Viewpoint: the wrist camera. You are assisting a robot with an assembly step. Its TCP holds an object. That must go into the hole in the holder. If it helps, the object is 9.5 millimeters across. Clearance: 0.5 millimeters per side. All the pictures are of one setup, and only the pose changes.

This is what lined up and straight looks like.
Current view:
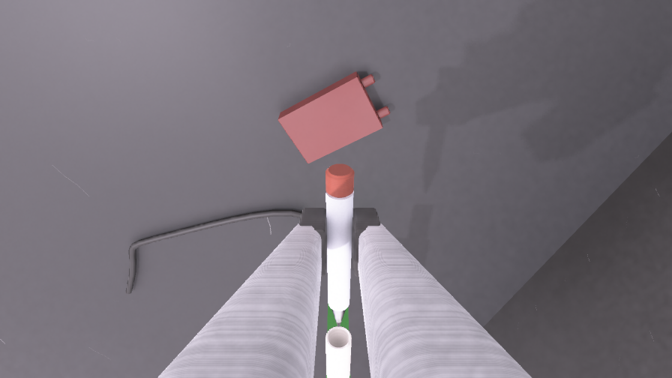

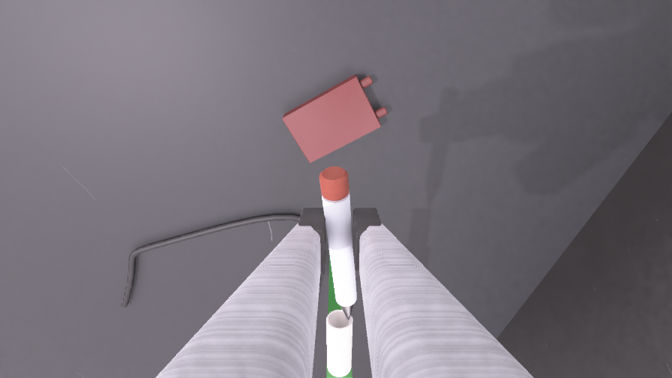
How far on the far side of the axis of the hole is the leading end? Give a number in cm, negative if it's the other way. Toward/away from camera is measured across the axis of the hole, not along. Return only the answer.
-0.01
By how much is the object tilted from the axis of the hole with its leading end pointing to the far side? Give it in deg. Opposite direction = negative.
11.4
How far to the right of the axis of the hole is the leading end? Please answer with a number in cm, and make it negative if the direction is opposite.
0.43
